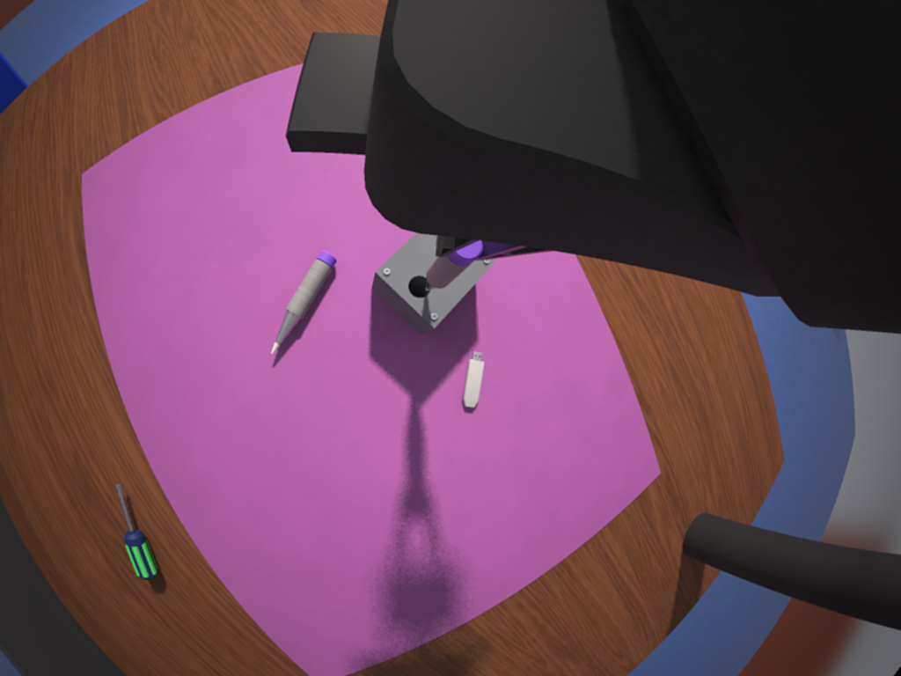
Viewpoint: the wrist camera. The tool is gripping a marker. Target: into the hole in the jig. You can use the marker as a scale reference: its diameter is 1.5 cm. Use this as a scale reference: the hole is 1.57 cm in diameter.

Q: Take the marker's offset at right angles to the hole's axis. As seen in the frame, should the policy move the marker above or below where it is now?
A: Above
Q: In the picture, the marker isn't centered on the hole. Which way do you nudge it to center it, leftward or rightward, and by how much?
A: Leftward, 4.4 mm
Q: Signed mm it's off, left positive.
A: -4.4 mm
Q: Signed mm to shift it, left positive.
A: 4.4 mm
